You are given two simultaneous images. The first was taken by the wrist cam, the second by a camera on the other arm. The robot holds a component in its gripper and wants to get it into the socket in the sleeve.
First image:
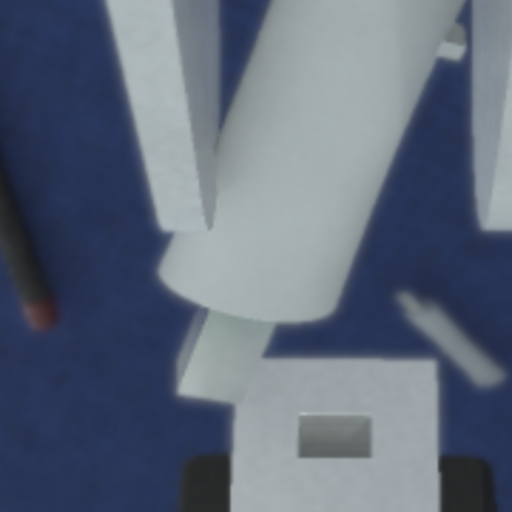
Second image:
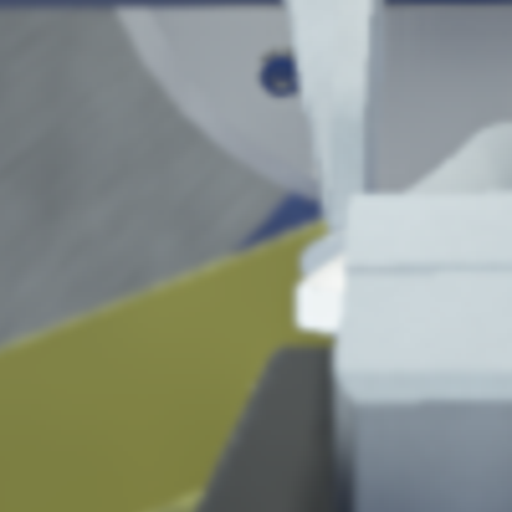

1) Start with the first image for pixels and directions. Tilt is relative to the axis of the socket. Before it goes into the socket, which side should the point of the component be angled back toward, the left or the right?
It should be angled back toward the right.

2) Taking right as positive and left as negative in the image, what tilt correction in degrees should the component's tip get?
19.0°

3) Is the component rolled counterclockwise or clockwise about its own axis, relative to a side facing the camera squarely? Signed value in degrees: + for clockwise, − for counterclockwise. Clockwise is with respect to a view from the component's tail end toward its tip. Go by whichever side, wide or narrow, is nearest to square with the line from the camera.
-17.6

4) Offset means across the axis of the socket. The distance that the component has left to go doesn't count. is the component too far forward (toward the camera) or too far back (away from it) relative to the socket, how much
too far back, 3 mm

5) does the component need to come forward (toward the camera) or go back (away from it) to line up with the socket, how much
forward, 3 mm

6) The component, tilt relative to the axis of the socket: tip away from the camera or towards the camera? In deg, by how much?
towards, 8.1°

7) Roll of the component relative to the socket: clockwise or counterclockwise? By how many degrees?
counterclockwise, 2.3°

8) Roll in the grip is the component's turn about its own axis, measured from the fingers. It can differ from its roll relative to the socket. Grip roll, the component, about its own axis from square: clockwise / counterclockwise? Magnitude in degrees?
counterclockwise, 3.2°

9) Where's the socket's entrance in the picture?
(335, 435)

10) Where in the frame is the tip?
(208, 384)

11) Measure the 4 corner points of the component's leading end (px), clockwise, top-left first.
(176, 362), (239, 373), (240, 405), (176, 395)

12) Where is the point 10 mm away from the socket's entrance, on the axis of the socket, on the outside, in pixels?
(334, 348)

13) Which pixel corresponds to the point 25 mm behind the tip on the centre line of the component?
(333, 81)

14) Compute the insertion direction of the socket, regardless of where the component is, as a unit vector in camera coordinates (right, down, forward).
[0.00, 0.47, 0.88]

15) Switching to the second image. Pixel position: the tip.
(328, 310)

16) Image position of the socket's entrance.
(454, 279)

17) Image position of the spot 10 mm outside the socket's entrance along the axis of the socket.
(453, 212)

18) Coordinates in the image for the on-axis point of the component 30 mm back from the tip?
(474, 199)

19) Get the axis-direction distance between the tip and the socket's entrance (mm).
2 mm

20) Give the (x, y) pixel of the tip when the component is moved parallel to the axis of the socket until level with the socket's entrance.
(327, 321)

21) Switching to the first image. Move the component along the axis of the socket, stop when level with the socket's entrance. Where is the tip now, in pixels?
(209, 397)

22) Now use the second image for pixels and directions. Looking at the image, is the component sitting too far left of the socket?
Yes

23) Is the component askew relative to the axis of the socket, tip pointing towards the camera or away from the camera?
towards
